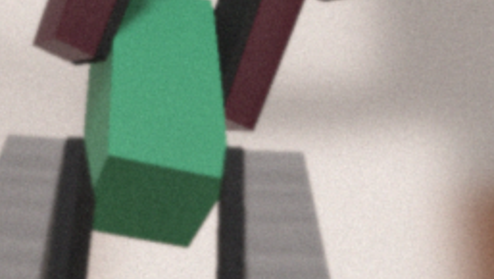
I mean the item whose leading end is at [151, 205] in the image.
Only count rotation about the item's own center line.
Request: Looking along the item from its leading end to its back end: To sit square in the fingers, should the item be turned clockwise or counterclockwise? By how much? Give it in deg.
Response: clockwise, 15 deg
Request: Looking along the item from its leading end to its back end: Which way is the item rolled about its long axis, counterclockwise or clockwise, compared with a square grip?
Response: counterclockwise
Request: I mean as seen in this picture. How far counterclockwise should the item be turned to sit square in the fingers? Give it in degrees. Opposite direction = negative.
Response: -15
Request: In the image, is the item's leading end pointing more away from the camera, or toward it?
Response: toward
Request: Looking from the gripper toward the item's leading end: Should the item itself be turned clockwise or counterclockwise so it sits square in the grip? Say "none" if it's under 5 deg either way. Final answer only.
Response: counterclockwise
